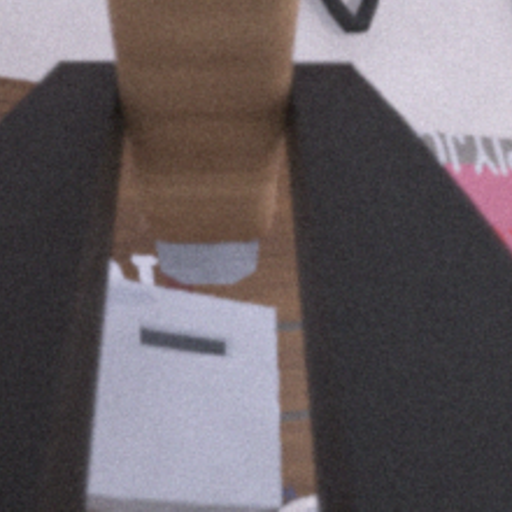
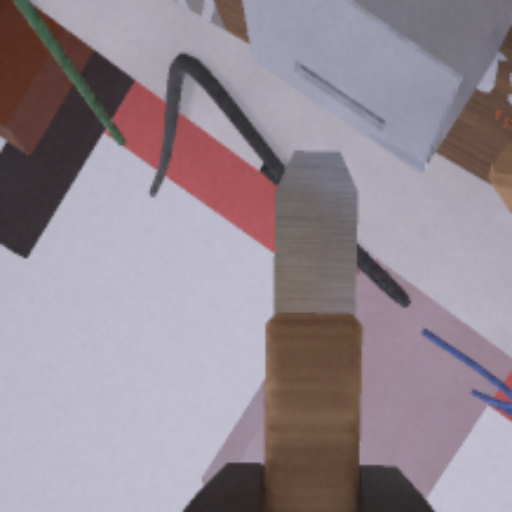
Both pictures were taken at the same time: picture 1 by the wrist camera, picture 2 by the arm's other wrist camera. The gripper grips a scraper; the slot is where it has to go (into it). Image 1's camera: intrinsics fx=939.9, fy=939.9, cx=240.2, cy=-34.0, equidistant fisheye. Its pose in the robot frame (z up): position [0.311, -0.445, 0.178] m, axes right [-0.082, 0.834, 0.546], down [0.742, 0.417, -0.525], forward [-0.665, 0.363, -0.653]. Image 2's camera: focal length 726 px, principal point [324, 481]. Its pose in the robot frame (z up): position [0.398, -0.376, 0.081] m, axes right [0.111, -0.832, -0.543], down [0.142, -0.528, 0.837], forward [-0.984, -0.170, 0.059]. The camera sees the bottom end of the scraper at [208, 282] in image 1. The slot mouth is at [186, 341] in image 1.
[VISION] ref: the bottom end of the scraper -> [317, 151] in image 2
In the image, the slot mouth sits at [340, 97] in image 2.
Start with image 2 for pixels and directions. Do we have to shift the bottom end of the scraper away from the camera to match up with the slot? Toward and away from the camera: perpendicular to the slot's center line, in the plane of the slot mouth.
no
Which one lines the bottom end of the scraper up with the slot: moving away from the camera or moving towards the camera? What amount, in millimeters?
9.7 mm towards
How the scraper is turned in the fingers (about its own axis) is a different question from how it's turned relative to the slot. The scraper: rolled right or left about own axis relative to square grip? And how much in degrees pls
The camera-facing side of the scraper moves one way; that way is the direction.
0.6 degrees left
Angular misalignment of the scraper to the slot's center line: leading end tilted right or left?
left
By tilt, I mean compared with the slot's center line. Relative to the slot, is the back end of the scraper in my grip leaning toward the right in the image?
Yes
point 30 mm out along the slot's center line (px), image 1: [278, 300]
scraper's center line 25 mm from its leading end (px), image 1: [207, 231]
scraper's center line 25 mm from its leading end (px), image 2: [315, 277]
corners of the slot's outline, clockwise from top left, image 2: [298, 64], [382, 121], [381, 128], [299, 72]
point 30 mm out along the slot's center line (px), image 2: [255, 233]
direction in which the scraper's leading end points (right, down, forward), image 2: [0.02, -1.00, -0.09]
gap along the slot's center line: 7.8 mm
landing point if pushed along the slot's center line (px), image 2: [338, 118]
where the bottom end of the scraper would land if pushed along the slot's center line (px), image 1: [187, 293]
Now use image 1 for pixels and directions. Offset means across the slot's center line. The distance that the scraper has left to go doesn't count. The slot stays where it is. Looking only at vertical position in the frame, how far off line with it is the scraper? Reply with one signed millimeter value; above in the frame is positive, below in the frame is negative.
+8.4 mm
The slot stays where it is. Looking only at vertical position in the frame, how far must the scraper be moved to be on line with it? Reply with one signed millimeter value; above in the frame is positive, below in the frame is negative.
-8.4 mm
